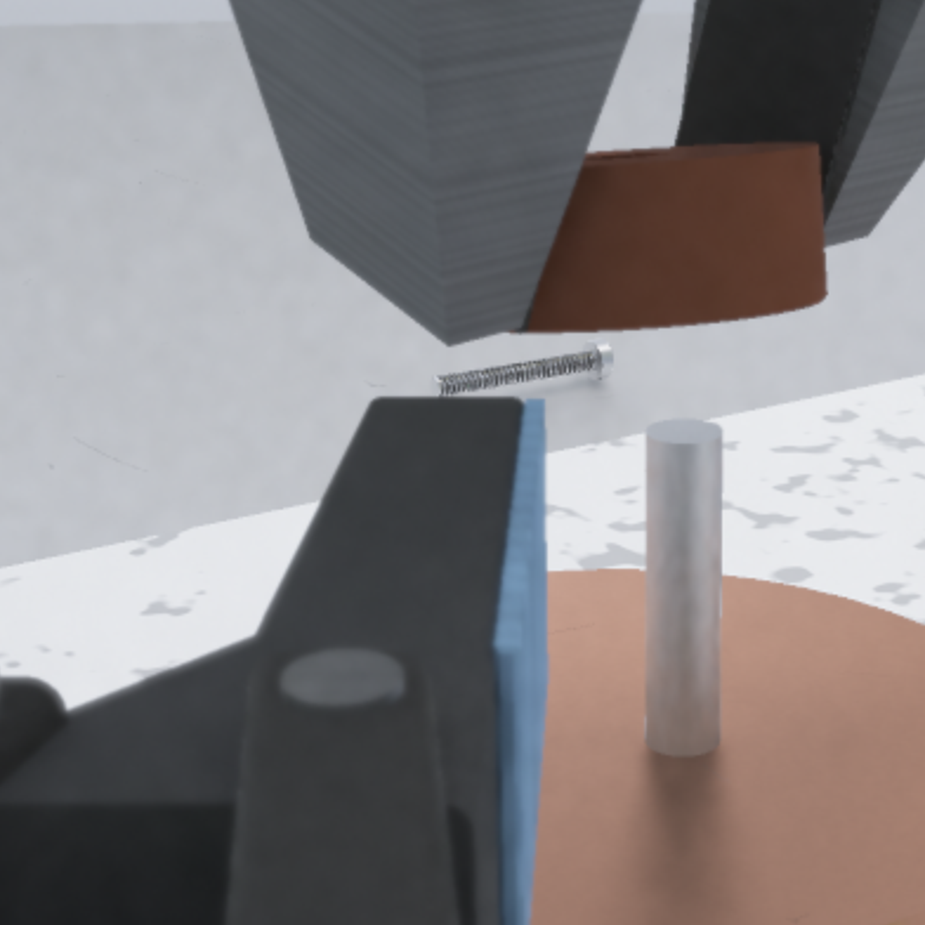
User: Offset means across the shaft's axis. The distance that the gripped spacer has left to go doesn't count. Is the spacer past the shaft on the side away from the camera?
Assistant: No

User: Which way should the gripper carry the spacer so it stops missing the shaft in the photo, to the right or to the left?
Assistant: It should carry it to the right.

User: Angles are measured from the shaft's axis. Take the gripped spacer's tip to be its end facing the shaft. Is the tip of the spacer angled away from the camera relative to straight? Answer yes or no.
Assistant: no

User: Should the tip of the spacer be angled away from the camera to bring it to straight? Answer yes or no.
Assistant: yes

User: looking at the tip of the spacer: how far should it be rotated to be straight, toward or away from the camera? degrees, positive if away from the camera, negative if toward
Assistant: +10°

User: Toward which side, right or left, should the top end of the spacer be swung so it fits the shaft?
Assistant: right
